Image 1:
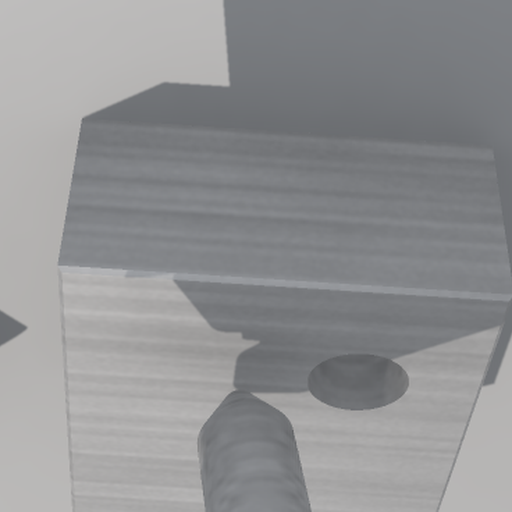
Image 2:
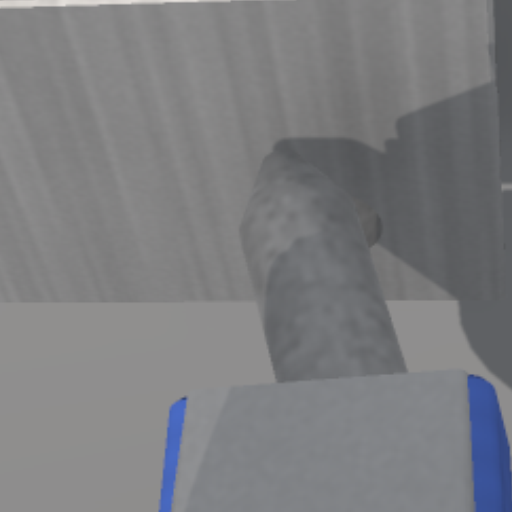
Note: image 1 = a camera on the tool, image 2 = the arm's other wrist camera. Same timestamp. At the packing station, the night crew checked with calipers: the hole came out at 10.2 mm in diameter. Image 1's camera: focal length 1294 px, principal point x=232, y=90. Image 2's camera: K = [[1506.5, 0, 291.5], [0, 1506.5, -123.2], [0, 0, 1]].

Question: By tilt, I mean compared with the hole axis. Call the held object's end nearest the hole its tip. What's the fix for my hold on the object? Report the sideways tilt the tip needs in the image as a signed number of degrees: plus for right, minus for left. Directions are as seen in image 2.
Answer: 18°

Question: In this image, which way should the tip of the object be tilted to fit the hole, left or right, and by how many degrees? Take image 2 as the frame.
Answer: Right, 18 degrees

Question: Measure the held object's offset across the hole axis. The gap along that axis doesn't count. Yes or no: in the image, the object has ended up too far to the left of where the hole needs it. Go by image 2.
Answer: Yes

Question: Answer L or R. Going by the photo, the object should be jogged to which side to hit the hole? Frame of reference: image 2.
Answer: R

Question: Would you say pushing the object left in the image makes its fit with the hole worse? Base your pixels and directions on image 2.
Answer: Yes

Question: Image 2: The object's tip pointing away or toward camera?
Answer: toward

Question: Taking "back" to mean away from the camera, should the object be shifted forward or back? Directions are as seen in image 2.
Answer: back
